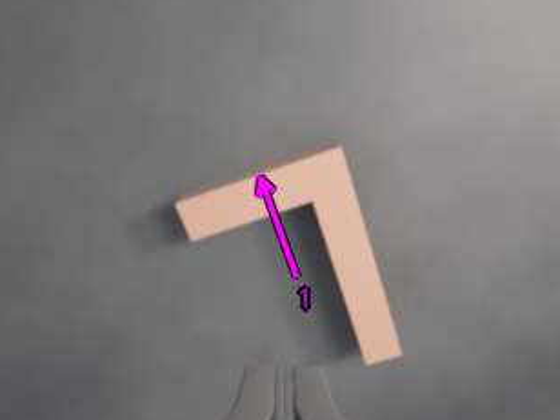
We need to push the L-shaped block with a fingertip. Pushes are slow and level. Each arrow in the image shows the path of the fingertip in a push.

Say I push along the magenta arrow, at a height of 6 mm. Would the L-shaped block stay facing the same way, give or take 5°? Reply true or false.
false
